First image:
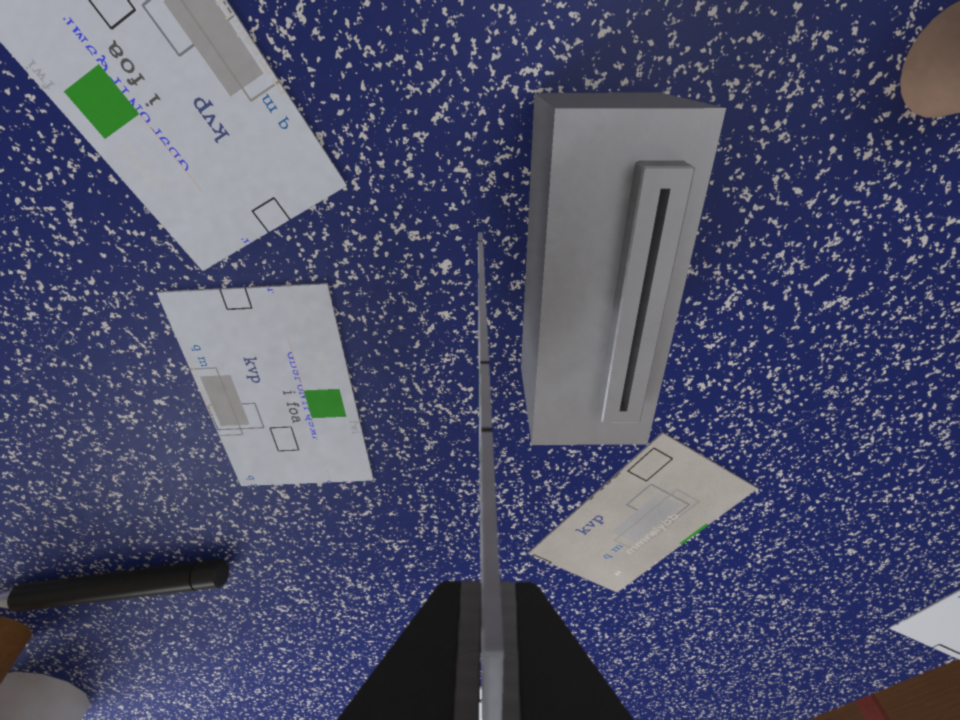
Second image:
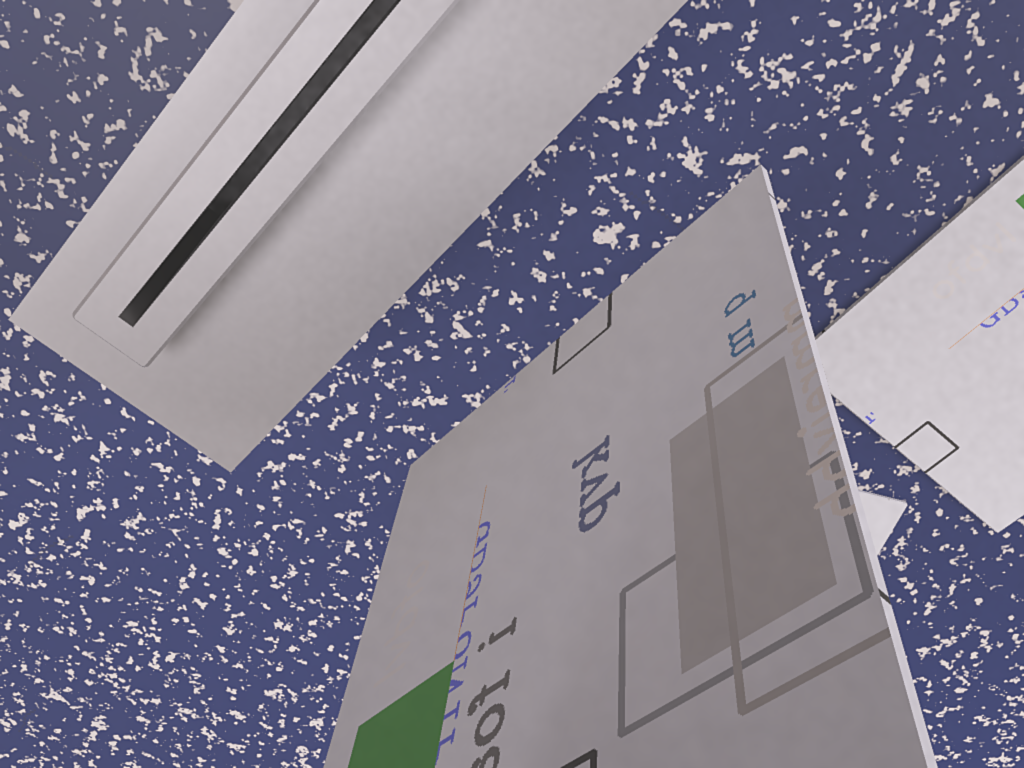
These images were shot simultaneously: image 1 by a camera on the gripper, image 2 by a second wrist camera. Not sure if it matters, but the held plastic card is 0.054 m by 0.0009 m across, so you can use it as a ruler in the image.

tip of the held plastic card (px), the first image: (480, 351)
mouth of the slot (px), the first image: (641, 314)
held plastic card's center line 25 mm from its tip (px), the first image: (481, 413)
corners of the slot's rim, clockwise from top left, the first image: (660, 190), (670, 190), (627, 410), (619, 410)
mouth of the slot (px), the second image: (264, 150)
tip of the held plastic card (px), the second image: (568, 333)
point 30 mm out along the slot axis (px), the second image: (167, 272)
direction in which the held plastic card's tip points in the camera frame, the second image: [0.10, -0.56, 0.82]
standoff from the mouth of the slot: 3 mm
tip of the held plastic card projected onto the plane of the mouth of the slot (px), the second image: (568, 320)
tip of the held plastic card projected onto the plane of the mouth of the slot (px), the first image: (480, 344)

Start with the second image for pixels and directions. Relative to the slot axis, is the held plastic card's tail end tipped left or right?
left

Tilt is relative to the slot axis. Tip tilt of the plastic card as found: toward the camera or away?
As found, the tip is tilted 4.2° toward the camera.

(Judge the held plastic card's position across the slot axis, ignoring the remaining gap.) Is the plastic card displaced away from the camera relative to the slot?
Yes

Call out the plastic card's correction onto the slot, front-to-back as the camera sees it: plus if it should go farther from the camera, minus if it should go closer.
-8 mm
